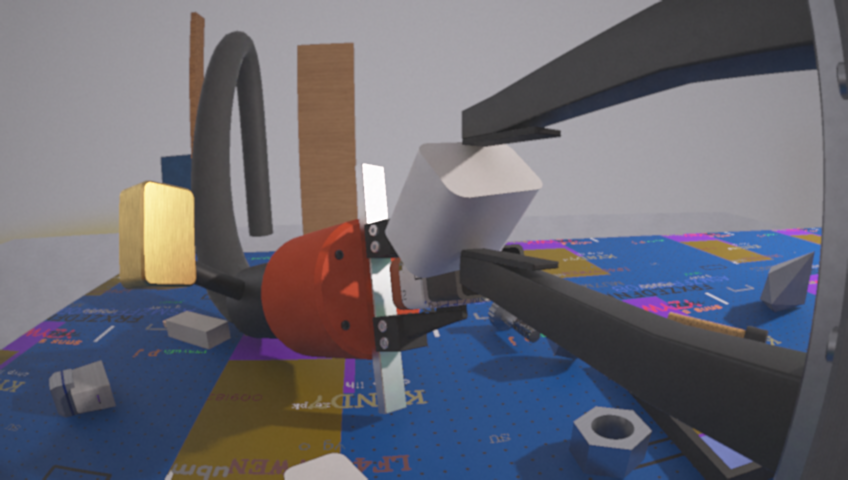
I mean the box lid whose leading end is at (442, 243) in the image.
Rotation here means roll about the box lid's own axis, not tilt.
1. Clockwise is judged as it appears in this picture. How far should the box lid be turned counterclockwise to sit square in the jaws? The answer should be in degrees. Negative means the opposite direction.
-9.0
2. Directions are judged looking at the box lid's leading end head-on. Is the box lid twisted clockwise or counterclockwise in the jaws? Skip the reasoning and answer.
clockwise
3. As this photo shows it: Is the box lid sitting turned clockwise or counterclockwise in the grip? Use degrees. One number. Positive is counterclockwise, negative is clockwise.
9.0
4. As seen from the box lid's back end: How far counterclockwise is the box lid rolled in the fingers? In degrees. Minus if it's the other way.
9.0
